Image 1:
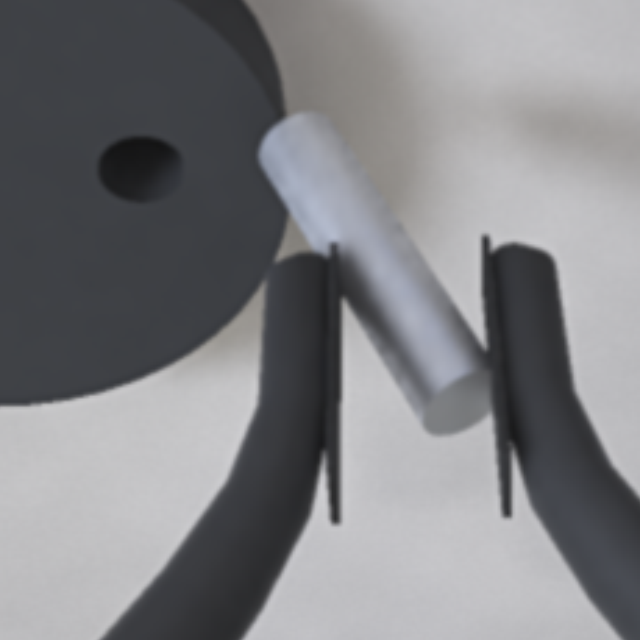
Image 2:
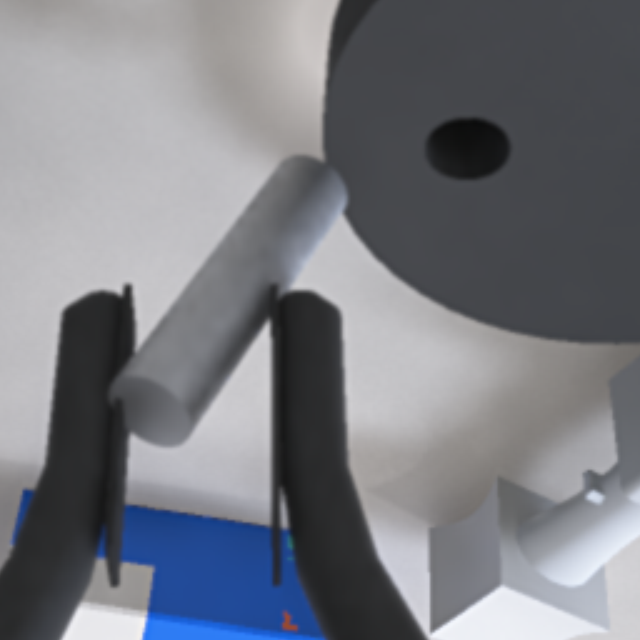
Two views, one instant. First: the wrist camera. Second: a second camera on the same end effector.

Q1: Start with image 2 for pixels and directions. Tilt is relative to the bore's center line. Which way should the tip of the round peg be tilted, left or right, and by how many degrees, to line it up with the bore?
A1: Left, 20 degrees

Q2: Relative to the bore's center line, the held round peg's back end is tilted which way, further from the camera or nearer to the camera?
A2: Nearer

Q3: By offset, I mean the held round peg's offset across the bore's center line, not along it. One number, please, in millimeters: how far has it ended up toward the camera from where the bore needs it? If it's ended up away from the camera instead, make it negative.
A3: -3 mm

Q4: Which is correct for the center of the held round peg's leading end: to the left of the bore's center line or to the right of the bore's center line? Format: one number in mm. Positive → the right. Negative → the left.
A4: -16

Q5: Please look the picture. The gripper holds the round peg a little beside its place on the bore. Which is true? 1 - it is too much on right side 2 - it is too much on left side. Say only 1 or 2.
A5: 2

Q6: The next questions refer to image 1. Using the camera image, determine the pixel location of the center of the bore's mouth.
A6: (141, 169)

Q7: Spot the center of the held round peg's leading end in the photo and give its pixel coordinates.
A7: (297, 144)

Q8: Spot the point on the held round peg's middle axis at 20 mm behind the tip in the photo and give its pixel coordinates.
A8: (389, 286)

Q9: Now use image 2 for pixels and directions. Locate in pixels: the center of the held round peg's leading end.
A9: (310, 188)

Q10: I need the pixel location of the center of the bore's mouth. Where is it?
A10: (467, 149)

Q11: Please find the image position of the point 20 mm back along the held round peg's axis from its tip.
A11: (223, 309)

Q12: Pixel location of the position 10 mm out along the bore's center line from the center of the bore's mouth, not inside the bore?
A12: (469, 220)

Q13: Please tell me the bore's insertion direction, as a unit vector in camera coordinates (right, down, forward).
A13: [0.07, -0.69, 0.72]

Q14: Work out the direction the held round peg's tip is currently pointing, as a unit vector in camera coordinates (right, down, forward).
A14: [0.42, -0.55, 0.72]

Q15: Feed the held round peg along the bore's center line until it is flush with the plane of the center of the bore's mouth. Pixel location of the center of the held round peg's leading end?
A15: (311, 169)

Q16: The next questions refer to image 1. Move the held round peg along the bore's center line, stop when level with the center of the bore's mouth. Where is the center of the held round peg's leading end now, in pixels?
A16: (295, 126)
